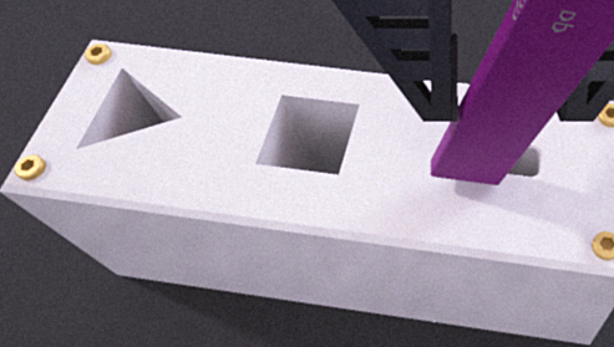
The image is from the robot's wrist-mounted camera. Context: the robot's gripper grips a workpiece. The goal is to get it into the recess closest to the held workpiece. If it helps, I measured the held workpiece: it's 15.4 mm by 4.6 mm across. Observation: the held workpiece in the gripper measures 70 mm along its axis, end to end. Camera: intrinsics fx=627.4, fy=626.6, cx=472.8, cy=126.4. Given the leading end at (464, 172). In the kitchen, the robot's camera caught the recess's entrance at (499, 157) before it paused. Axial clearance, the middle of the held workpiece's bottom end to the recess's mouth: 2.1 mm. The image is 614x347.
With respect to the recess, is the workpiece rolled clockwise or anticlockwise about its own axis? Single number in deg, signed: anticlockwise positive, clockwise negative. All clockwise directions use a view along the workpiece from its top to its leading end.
8
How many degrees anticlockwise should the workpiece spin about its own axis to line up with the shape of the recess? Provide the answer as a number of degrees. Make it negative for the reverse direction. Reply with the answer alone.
-8
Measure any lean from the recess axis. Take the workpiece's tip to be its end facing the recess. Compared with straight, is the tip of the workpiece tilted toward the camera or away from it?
The tip is tilted 2° away from the camera.
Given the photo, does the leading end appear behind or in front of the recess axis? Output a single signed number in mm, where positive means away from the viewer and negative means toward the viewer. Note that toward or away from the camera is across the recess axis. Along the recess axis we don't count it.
-5.3
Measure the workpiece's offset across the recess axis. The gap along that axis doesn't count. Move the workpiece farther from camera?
Yes
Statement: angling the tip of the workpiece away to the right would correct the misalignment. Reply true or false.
true
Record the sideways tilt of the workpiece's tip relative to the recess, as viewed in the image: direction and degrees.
Left, 16°
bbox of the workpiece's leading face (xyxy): [432, 162, 495, 183]
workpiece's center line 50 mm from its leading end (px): (556, 31)
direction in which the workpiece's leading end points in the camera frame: [-0.28, 0.48, 0.83]
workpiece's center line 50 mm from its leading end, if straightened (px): (460, 10)
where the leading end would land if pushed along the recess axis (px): (464, 177)
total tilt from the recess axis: 17 degrees
